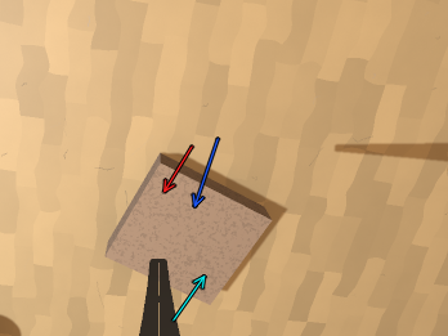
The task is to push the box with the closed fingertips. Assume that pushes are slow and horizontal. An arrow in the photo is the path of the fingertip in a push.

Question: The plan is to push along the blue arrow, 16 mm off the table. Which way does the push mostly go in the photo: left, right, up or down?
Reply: down

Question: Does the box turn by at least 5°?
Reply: No
